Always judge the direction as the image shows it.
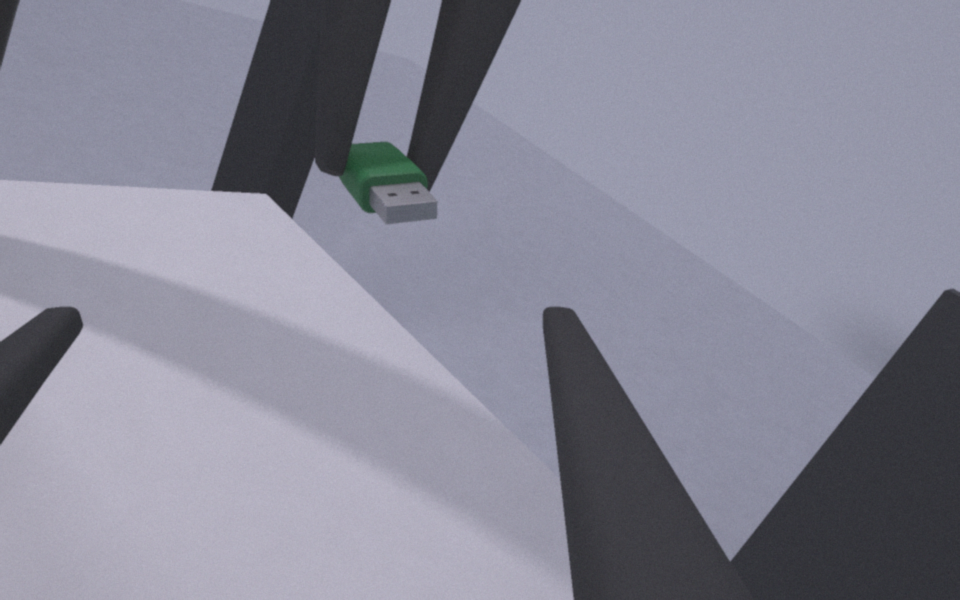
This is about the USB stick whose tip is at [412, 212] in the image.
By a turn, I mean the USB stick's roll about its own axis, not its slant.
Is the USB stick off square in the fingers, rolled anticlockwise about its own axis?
Yes
